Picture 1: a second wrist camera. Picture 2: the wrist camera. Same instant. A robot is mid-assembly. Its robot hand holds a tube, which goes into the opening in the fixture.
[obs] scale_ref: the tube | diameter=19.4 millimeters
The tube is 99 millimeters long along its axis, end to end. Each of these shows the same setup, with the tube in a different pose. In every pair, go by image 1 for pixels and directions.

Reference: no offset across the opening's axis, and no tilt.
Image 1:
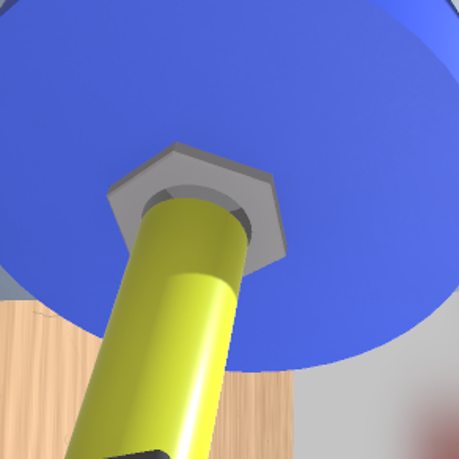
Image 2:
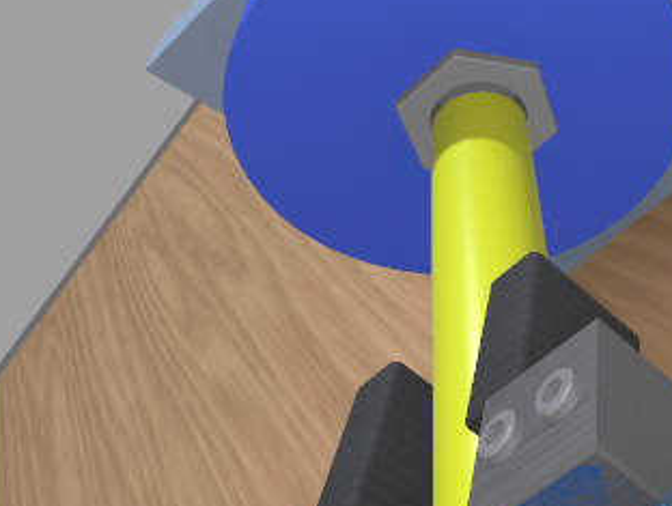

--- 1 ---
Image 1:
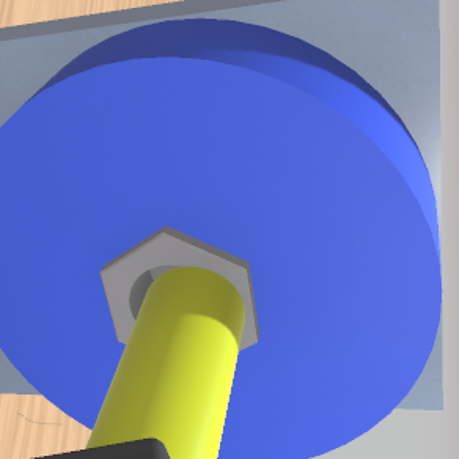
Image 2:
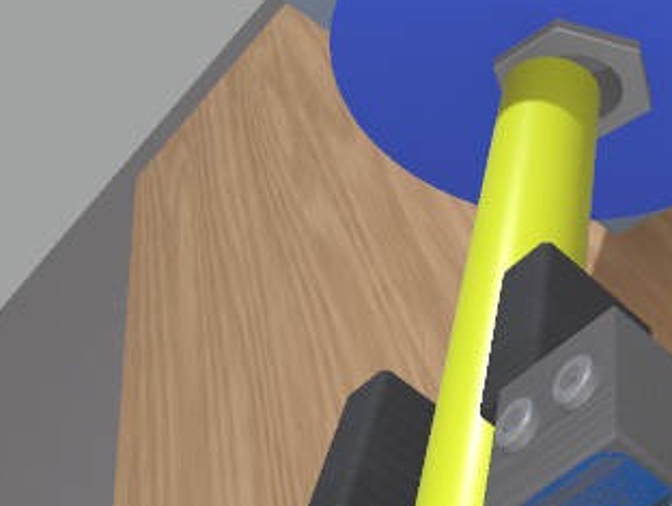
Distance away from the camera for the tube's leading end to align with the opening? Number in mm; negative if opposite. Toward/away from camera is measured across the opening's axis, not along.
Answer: 4
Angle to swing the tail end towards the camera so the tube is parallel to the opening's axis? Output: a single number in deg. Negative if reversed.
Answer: -1
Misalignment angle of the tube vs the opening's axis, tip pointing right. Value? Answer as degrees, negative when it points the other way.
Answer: -3
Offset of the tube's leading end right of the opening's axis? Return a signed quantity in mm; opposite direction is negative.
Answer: 3
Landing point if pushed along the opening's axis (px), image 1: (197, 300)
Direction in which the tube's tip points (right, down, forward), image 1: [0.24, -0.53, 0.81]
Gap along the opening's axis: 3 mm

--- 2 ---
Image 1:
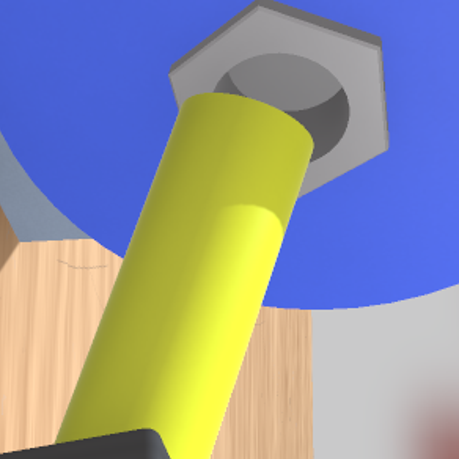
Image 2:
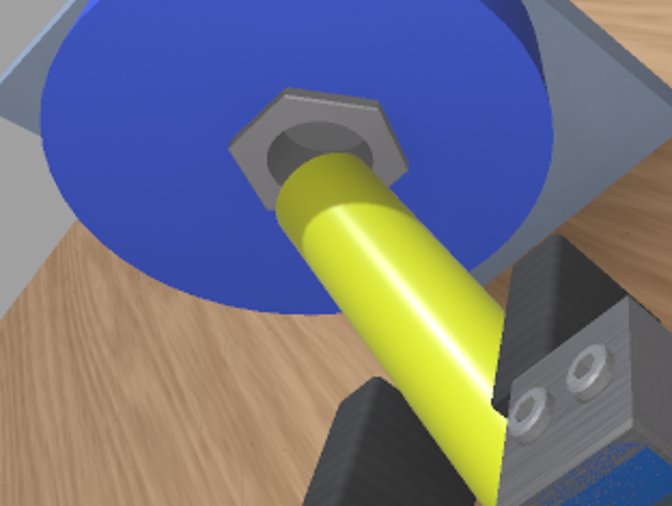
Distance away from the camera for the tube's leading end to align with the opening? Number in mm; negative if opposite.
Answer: 1
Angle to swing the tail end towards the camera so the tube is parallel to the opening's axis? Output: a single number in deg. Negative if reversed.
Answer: 28
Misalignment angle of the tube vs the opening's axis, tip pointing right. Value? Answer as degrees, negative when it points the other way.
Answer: 7
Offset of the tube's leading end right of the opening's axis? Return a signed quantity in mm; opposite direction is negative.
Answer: -4
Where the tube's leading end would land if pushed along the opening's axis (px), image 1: (251, 104)
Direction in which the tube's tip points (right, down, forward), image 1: [0.35, -0.92, 0.20]
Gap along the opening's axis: 6 mm

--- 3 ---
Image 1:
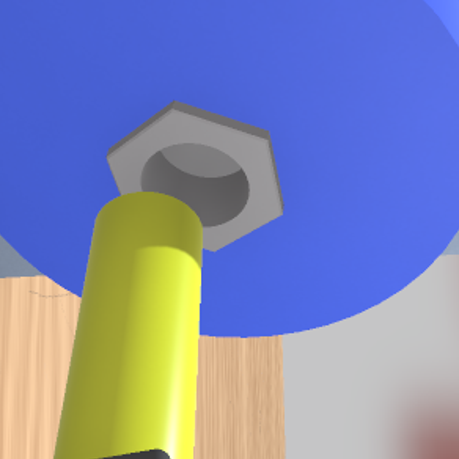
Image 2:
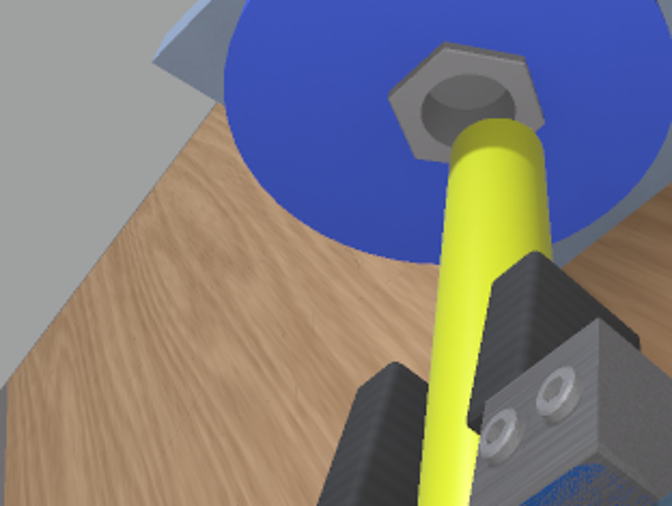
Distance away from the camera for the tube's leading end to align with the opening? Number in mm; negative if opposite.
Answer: -4
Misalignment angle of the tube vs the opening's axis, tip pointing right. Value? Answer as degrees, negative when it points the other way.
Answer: -7
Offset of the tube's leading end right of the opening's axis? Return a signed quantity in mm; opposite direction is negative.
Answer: -6
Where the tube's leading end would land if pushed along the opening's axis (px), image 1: (159, 194)
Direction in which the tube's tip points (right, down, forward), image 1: [0.10, -0.74, 0.67]
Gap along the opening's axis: 10 mm

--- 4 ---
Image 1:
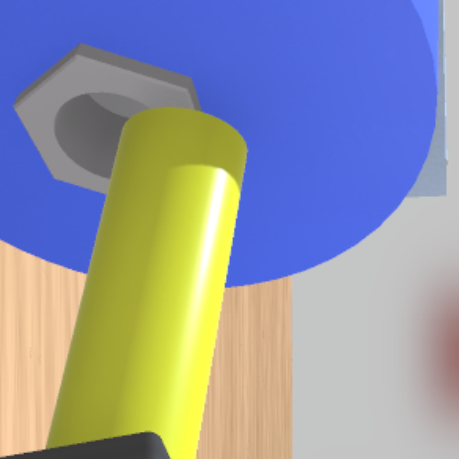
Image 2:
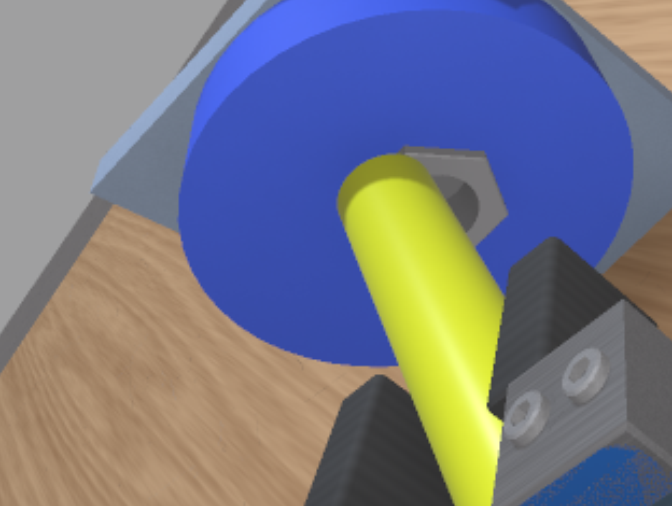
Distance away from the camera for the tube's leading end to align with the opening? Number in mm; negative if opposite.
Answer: 6
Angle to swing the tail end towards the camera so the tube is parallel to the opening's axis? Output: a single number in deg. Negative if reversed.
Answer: 11
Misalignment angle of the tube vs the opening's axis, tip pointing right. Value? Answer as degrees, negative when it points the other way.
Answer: -3
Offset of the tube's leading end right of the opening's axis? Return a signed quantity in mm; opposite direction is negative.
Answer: 11
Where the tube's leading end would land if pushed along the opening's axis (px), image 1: (187, 131)
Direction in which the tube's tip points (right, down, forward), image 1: [0.20, -0.91, 0.37]
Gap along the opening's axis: 3 mm
